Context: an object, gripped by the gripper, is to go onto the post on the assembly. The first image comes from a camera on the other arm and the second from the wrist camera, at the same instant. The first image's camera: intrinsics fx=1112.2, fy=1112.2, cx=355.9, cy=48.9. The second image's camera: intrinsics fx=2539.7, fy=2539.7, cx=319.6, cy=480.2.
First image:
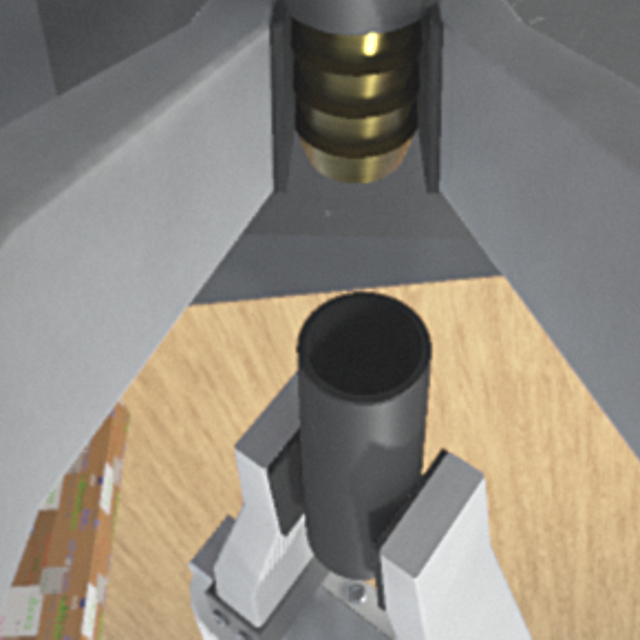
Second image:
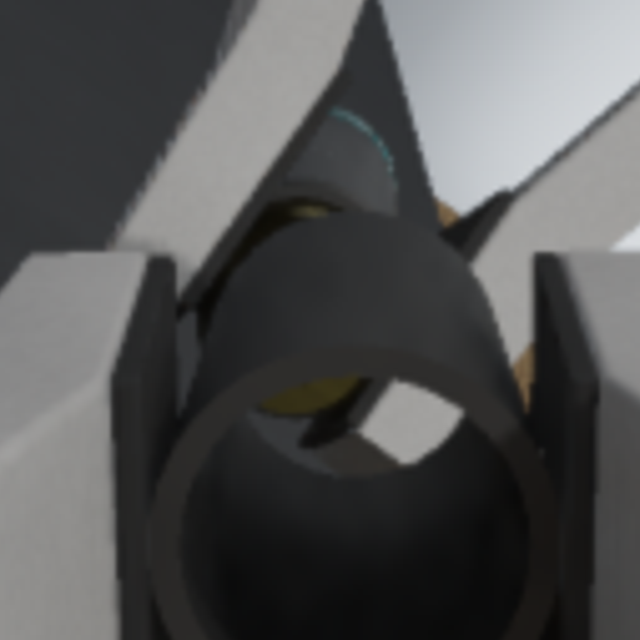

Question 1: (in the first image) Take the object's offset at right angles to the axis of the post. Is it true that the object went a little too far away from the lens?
No

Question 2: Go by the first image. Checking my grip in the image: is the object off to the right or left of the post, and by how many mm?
Right, 1.5 mm

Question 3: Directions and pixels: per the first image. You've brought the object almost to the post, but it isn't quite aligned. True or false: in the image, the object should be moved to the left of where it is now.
True

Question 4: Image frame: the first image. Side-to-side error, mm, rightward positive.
1.5 mm
